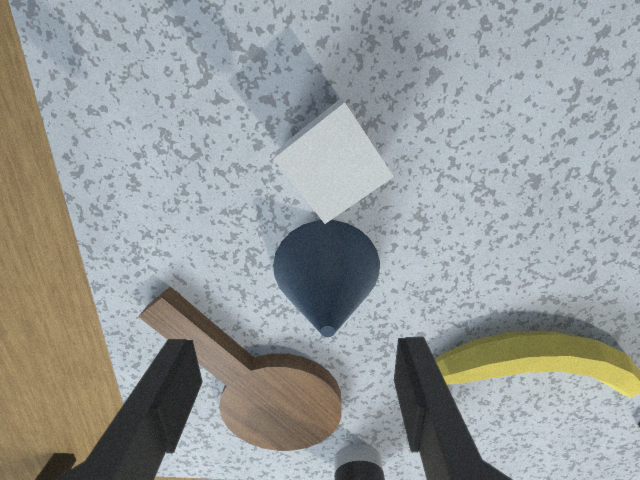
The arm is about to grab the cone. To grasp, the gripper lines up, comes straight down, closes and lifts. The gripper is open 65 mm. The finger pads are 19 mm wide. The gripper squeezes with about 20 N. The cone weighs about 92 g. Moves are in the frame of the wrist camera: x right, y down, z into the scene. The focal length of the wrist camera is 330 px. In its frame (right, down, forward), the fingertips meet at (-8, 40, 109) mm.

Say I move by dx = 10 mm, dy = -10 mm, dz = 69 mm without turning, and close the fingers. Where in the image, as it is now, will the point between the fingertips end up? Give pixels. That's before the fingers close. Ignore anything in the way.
(324, 294)

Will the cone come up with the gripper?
No.
